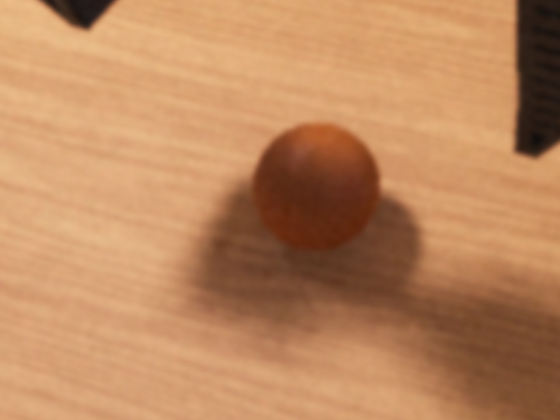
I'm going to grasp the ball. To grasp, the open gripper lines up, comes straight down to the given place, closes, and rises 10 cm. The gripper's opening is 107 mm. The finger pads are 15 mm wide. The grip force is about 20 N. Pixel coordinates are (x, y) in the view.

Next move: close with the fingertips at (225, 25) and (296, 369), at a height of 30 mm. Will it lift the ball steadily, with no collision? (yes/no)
no
